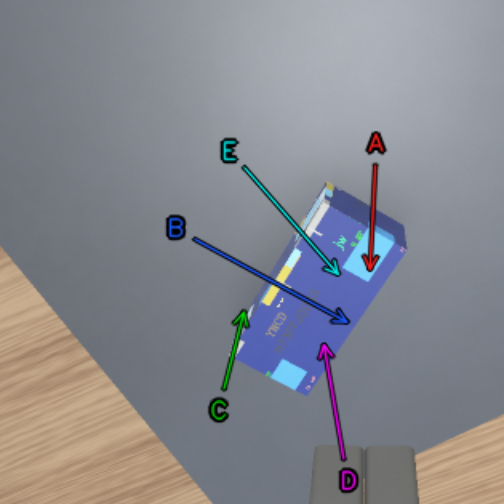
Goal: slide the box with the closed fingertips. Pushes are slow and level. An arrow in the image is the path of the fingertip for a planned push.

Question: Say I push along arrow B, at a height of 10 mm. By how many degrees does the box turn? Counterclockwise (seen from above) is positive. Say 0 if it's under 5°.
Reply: 49
